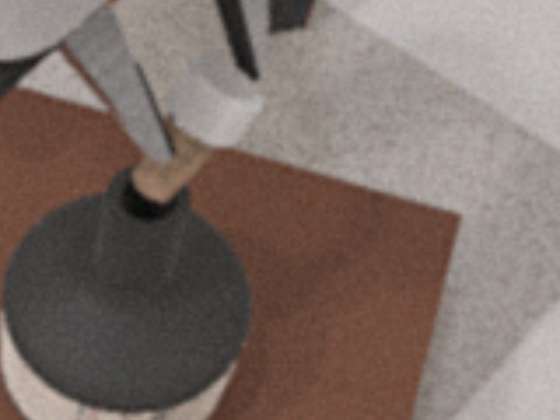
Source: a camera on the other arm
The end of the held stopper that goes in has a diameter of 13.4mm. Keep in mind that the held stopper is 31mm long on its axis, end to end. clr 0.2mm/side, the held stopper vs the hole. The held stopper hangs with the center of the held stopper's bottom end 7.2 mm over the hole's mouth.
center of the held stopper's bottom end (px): (152,186)
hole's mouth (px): (148,198)
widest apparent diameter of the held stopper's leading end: 44 px
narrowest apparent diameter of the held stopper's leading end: 21 px
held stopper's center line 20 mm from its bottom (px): (200,119)
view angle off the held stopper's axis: 63 degrees
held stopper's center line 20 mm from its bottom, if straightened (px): (164,133)
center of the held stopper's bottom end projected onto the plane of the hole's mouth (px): (148,203)
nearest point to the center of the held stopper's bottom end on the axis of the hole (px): (152,180)
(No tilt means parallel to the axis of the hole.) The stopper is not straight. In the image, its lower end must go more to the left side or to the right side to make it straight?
right
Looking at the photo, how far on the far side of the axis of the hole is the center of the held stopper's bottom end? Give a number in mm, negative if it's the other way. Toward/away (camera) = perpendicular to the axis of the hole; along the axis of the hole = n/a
-1.5
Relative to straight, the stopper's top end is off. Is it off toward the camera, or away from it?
away
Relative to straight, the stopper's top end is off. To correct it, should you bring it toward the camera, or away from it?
toward
